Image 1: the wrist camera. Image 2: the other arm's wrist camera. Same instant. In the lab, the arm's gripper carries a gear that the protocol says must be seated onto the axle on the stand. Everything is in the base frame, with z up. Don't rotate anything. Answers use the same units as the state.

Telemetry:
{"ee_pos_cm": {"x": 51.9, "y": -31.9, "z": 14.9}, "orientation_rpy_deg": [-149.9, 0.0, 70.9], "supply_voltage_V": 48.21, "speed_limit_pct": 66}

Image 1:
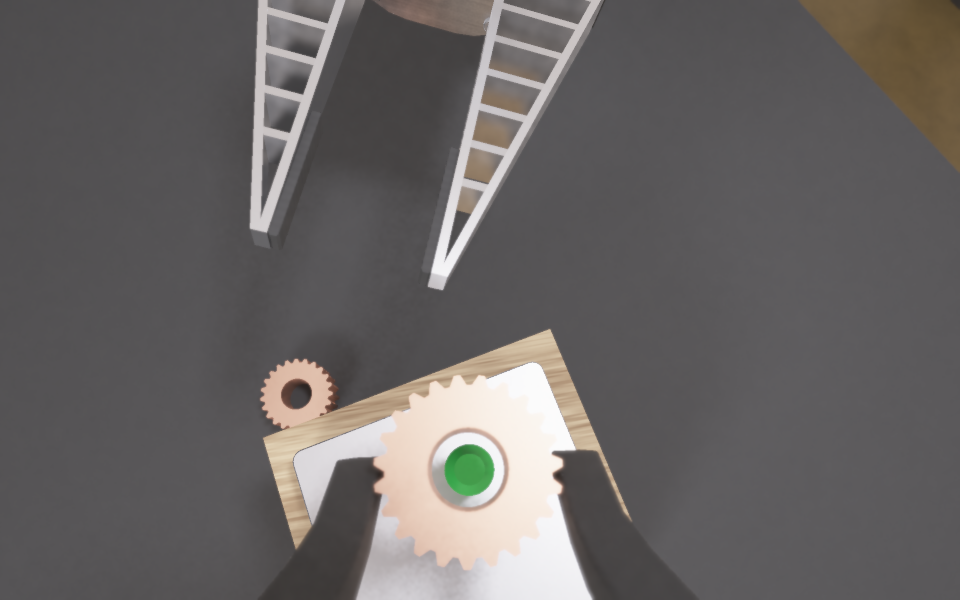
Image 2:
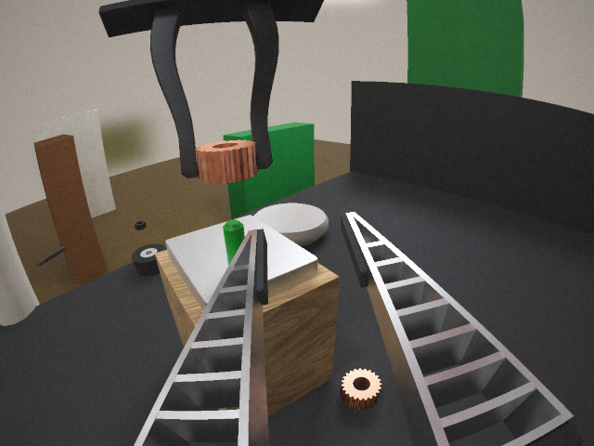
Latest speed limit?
66%
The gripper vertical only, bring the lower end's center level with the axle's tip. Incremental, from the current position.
{"x": 0.0, "y": 0.0, "z": -2.3}
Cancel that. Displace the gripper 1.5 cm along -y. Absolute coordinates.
{"x": 51.9, "y": -33.4, "z": 14.9}
